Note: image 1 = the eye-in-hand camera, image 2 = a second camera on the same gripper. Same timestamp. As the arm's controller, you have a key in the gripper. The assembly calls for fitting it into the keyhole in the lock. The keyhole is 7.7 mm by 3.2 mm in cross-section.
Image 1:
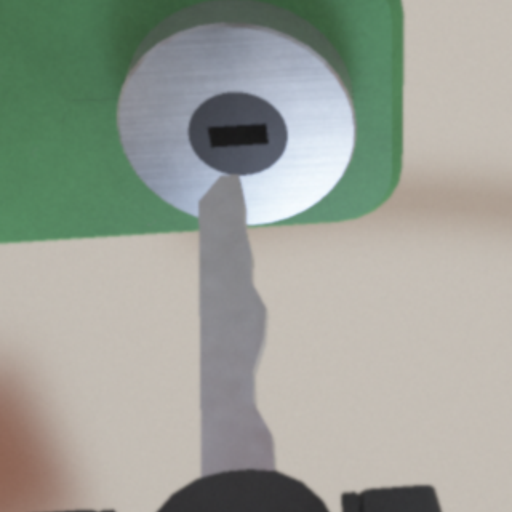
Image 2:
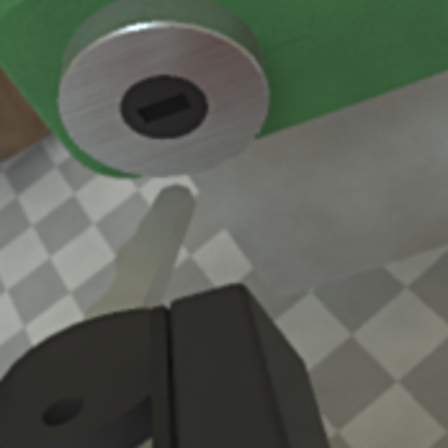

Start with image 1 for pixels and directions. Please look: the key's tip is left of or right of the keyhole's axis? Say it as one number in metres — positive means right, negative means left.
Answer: 0.000

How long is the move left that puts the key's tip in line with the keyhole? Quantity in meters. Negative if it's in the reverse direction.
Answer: 0.000

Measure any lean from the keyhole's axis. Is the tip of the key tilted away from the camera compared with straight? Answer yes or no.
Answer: no

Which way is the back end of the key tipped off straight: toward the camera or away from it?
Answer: The back end is tipped away from the camera.

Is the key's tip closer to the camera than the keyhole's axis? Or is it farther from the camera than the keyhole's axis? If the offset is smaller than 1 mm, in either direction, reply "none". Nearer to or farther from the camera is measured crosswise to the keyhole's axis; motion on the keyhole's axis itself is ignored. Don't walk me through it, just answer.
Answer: Closer

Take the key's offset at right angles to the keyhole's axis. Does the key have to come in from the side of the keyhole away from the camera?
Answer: No

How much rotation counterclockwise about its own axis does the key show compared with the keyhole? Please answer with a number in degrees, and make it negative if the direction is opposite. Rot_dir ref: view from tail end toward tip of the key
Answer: 0

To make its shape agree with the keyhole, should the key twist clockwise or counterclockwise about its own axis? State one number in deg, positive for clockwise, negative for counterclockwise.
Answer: 0

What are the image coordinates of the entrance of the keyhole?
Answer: [238, 135]

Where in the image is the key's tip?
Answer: [231, 180]

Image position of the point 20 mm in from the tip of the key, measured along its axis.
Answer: [236, 351]

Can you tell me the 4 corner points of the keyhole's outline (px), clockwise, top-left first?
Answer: [207, 126], [266, 123], [269, 144], [210, 147]

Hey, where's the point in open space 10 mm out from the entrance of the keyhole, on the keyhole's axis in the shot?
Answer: [233, 180]

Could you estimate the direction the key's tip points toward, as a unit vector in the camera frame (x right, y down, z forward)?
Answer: [-0.09, -0.91, 0.40]

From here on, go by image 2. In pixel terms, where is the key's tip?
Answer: [173, 193]

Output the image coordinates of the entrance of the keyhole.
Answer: [164, 108]

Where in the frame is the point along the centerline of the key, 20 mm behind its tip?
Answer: [140, 268]

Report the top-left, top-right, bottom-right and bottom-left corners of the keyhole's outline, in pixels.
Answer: [135, 109], [183, 92], [192, 107], [145, 123]

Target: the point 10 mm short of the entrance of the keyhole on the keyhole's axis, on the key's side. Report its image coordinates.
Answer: [165, 158]

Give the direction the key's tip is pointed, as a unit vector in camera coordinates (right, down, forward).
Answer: [0.14, -0.26, 0.95]

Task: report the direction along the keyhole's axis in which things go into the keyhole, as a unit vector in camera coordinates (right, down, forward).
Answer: [-0.06, -0.63, 0.77]

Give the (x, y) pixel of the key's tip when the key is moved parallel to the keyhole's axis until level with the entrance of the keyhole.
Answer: [170, 122]

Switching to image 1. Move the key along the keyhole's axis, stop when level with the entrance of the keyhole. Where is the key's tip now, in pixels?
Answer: [238, 115]
